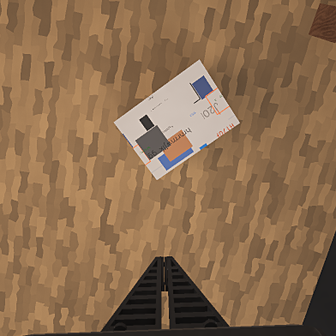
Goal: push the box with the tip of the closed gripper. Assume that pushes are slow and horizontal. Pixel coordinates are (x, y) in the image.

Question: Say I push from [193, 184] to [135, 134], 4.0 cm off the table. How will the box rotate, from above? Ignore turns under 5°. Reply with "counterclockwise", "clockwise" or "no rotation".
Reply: clockwise
